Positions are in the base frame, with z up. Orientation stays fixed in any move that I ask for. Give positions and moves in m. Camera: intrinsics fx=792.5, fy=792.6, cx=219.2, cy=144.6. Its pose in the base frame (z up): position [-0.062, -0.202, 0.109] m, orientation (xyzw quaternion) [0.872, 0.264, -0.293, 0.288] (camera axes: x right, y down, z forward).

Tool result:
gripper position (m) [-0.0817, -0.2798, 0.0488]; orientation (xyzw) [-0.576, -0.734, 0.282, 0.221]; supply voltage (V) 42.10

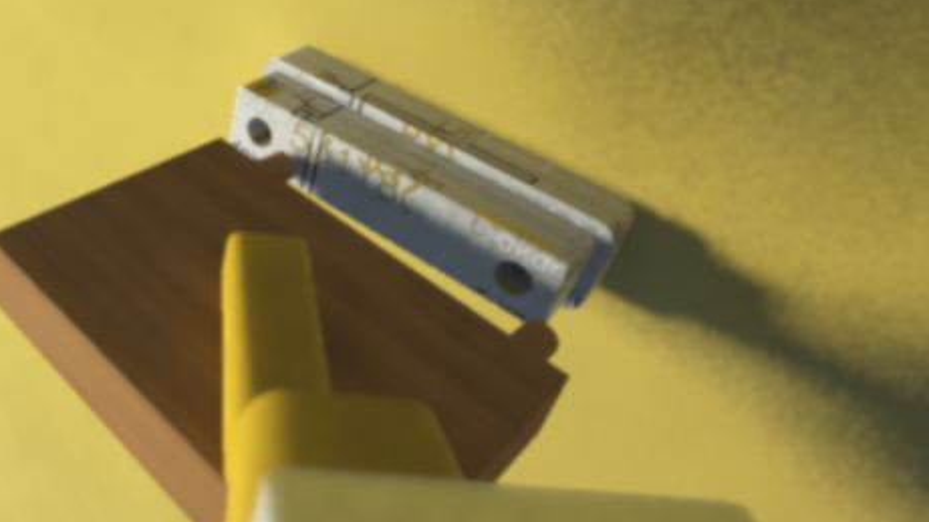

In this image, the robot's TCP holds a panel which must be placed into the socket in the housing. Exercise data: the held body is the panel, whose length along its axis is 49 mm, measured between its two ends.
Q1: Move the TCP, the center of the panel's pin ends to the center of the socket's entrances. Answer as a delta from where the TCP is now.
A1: [-0.0071, 0.0003, -0.0030]
